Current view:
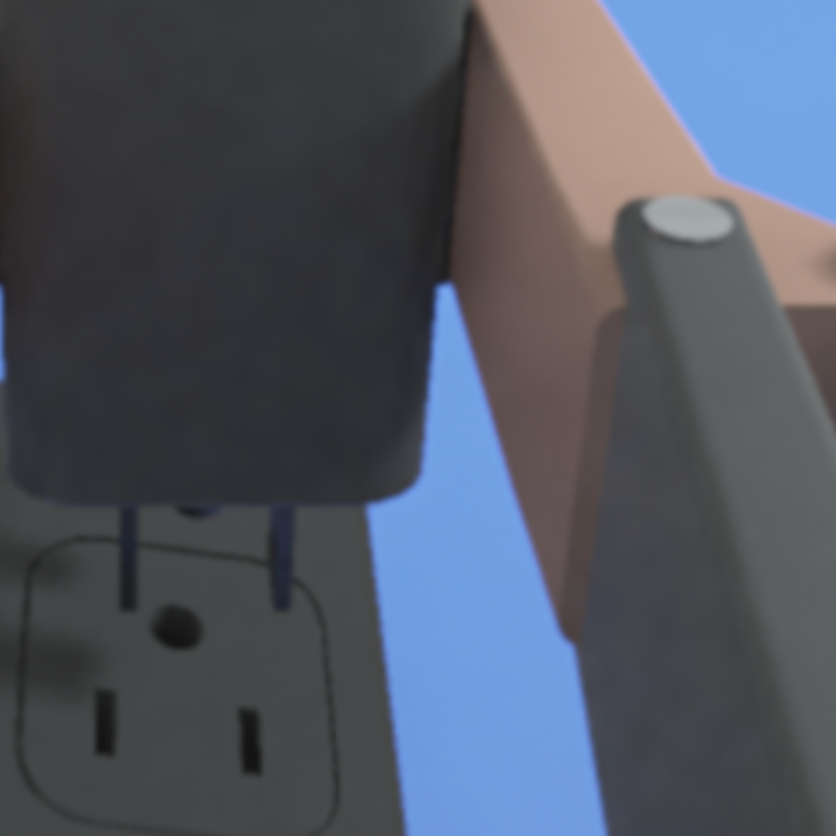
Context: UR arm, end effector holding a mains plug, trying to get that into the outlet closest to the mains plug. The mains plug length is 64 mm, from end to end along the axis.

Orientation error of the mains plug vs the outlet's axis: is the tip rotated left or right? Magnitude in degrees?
13.0 degrees right
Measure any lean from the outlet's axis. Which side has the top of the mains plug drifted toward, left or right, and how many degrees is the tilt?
Left, 13.0°
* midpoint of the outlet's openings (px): (177, 681)
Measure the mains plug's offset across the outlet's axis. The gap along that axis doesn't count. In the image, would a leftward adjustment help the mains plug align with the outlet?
No
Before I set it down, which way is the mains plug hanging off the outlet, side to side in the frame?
Left
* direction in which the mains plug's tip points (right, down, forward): [0.00, 0.90, 0.44]
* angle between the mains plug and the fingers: 90.0 degrees
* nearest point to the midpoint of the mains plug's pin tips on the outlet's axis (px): (205, 596)
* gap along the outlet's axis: 1.17 cm
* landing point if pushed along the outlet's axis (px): (172, 634)
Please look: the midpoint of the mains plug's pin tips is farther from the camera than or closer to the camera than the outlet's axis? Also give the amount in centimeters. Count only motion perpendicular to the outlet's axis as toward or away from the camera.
0.48 cm farther
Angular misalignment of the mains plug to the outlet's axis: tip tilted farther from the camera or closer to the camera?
closer
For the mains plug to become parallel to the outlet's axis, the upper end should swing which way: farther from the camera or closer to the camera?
closer
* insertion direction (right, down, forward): [-0.18, 0.80, 0.58]
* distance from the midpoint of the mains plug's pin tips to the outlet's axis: 0.51 cm
